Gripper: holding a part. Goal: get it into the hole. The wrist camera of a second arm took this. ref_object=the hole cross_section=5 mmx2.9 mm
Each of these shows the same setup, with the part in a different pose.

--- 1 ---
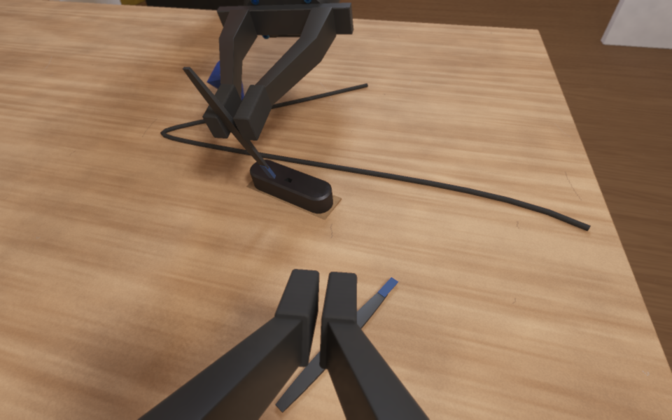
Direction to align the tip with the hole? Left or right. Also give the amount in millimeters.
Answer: 8.7 mm right

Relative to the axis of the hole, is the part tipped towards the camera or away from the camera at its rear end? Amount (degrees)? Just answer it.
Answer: 3° towards

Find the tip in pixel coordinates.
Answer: (272, 176)

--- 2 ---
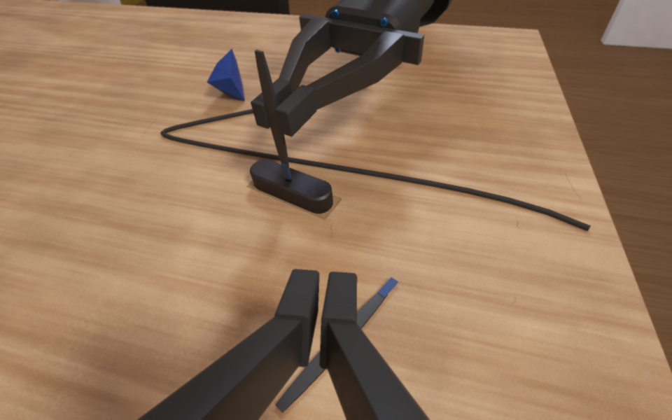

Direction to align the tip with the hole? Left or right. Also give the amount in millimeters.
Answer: 0.0 mm

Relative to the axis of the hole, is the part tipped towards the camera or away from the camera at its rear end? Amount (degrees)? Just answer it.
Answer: 0°

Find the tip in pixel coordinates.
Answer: (288, 177)

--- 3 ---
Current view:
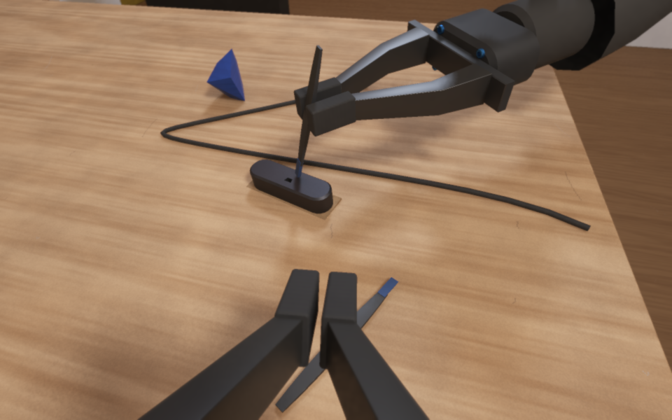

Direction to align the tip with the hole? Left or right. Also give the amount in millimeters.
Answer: 6.2 mm left

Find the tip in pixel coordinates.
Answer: (298, 175)
